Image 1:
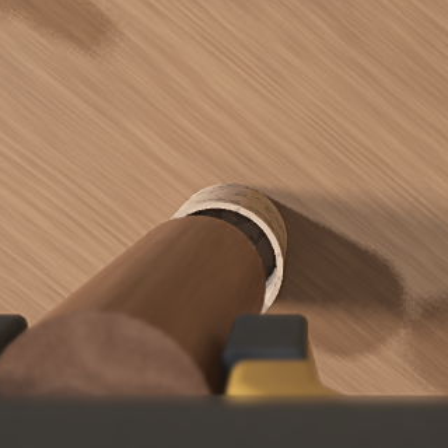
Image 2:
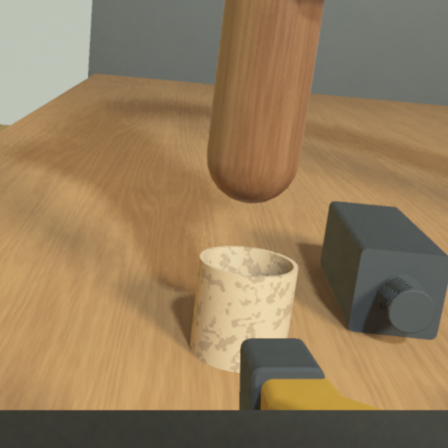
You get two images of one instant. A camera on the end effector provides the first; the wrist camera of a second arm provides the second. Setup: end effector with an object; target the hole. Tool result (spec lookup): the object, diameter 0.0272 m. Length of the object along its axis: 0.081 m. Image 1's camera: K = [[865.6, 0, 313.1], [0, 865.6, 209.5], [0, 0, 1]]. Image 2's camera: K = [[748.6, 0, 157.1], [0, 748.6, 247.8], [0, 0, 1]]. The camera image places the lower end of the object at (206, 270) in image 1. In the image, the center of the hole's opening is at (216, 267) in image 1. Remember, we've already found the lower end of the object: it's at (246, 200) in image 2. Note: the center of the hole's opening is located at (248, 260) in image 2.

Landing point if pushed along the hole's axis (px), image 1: (216, 250)
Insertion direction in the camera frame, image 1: [0.00, -0.17, 0.99]
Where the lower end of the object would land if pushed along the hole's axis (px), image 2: (239, 262)
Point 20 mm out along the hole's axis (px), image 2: (256, 198)
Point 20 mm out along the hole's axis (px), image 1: (206, 290)
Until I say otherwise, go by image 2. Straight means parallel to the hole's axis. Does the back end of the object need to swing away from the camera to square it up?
Yes
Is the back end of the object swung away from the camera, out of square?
No
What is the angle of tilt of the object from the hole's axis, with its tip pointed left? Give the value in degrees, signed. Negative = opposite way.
1
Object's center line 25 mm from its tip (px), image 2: (258, 117)
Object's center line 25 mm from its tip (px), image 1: (184, 301)
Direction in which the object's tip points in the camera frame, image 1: [0.03, -0.15, 0.99]
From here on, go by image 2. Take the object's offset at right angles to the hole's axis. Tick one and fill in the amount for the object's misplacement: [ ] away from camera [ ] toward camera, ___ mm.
Toward camera, 2.9 mm
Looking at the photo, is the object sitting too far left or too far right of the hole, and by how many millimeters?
Too far left, 2.9 mm
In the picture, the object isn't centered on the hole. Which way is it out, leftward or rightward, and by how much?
Leftward, 2.9 mm
